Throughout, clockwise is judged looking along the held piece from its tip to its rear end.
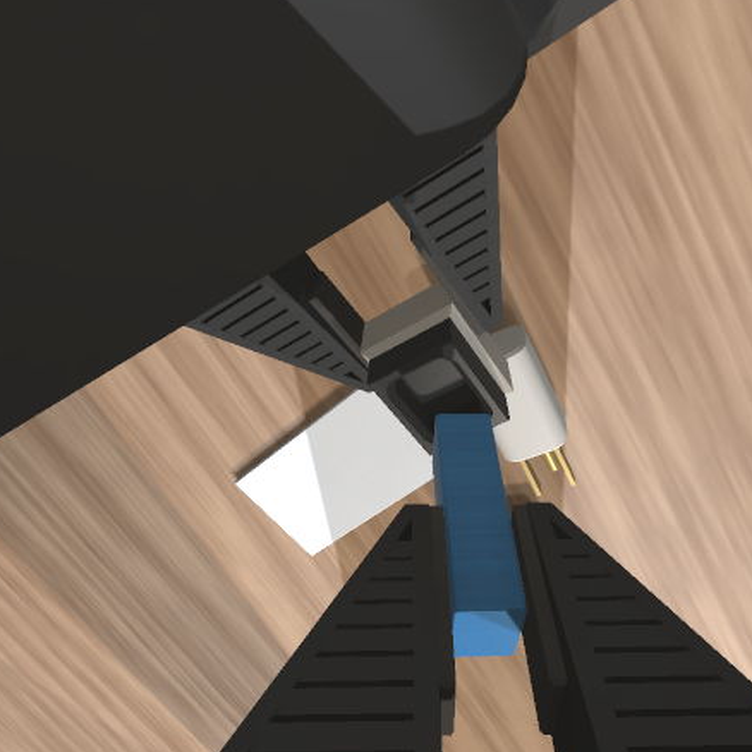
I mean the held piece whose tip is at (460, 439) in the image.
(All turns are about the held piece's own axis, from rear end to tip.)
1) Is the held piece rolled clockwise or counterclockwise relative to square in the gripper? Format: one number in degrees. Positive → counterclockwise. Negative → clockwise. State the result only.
2
